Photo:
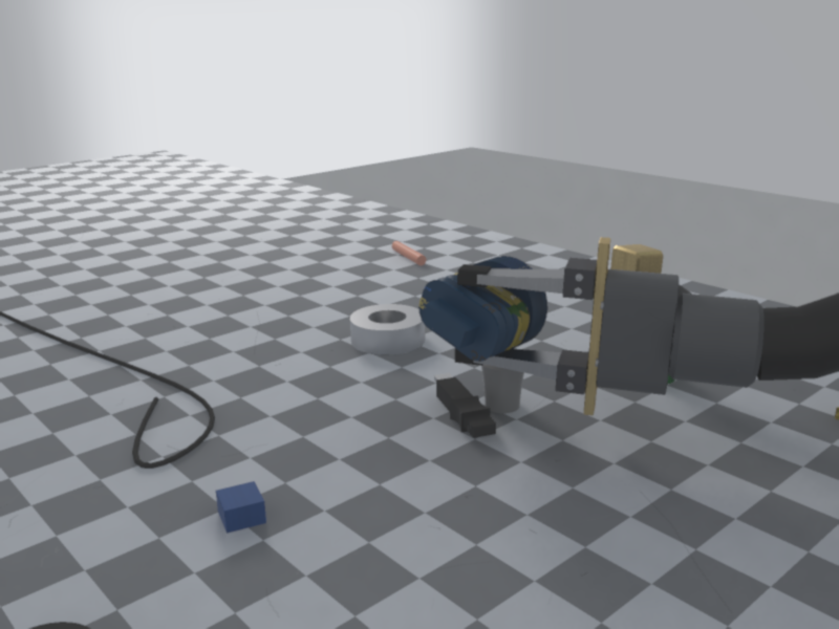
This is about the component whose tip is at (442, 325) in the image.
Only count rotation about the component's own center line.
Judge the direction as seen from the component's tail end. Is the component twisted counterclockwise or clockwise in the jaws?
Counterclockwise
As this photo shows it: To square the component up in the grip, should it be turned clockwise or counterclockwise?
Counterclockwise
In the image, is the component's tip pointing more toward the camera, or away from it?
Toward
